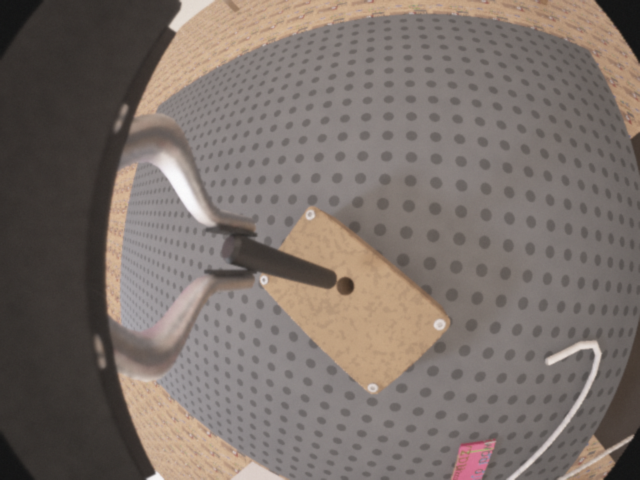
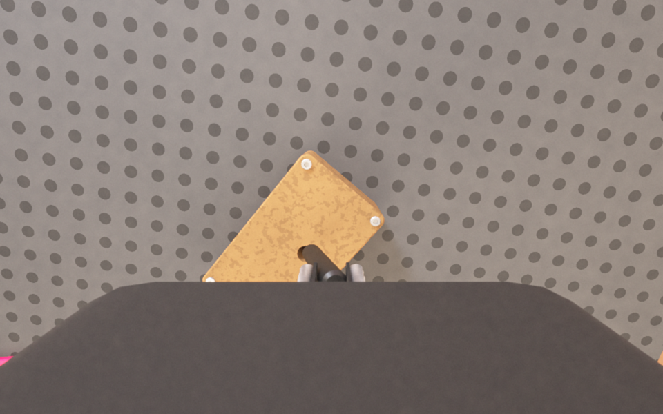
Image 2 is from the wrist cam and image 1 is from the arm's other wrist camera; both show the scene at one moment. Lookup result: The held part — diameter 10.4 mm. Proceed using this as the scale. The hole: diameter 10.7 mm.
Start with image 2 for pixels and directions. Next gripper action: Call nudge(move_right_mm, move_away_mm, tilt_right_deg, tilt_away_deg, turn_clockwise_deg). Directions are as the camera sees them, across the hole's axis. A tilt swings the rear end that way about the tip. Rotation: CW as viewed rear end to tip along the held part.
nudge(-3.0, 5.8, -10, 13, 0)
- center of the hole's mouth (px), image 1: (345, 286)
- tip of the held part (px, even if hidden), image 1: (329, 279)
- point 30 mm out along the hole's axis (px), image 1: (324, 292)
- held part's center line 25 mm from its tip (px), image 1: (299, 270)
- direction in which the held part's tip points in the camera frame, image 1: [0.57, 0.28, 0.78]
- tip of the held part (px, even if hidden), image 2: (311, 252)
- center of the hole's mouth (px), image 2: (305, 253)
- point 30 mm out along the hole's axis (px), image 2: (301, 276)
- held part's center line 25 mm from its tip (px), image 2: (318, 262)
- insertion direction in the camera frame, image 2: [0.00, -0.24, 0.97]
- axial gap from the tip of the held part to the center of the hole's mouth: 10.3 mm
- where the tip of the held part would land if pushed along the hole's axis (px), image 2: (312, 246)
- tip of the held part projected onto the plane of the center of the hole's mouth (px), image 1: (336, 278)
